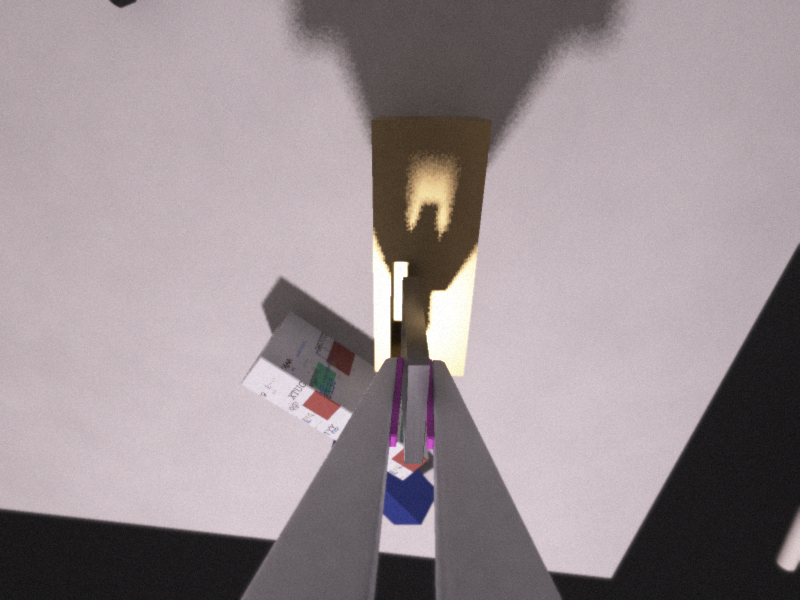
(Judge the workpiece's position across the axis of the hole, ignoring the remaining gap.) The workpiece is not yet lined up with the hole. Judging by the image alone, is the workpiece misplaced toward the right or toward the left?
Toward the right

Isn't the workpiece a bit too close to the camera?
No

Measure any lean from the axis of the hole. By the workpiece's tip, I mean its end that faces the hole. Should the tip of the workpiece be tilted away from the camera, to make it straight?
Yes

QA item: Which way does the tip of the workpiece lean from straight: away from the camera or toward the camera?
The tip leans 6° toward the camera.

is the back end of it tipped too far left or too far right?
right

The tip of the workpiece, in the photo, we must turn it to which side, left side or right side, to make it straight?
right
